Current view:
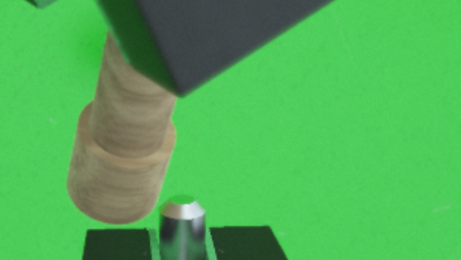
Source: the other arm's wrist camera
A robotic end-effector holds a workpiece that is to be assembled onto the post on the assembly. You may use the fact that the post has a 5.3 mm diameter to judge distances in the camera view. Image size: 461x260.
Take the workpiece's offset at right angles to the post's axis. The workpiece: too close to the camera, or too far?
Too close
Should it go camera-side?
No.
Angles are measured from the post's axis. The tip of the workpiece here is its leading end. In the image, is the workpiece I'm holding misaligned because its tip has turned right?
No
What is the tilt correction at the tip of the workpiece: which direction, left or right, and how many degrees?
Right, 11°
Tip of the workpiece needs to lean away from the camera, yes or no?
No
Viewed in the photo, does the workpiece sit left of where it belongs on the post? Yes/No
Yes
